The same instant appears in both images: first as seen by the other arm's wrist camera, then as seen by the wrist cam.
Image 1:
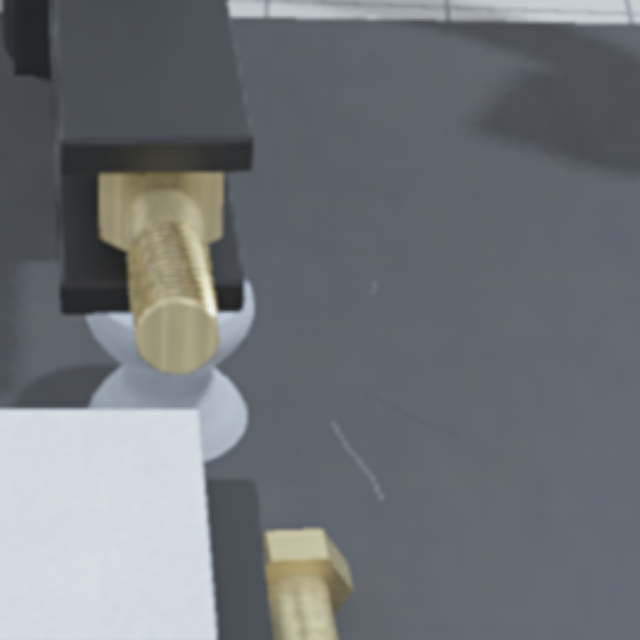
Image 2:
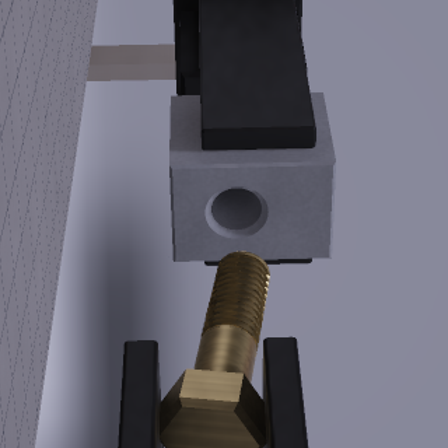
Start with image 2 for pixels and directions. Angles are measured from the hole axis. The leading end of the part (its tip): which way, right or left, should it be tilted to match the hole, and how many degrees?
Left, 9°
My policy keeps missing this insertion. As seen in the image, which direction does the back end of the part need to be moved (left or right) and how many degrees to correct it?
Right, 9 degrees
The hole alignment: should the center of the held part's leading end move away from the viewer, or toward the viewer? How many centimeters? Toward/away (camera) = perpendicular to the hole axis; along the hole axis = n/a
away, 1.0 cm
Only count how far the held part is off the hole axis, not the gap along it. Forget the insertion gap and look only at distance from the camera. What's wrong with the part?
Too close to the camera.
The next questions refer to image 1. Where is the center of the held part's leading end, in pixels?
(177, 338)
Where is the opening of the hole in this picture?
(70, 568)
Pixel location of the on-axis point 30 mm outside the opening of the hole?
(69, 339)
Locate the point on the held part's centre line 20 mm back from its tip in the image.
(166, 243)
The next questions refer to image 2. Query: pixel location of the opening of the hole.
(236, 212)
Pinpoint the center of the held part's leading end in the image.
(243, 271)
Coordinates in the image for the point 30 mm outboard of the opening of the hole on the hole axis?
(243, 324)
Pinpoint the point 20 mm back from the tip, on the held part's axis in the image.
(225, 361)
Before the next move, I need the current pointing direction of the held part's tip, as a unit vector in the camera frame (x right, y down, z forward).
[0.15, -0.56, 0.81]
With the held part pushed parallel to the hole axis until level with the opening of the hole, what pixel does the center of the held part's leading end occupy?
(237, 163)
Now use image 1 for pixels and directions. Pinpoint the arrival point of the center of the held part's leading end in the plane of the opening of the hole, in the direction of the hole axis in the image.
(193, 567)
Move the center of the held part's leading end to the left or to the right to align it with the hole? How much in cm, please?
left, 1.0 cm
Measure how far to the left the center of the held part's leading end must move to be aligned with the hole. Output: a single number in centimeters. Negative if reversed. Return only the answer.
1.0
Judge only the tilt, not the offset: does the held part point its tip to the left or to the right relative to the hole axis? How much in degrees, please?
right, 1 degree
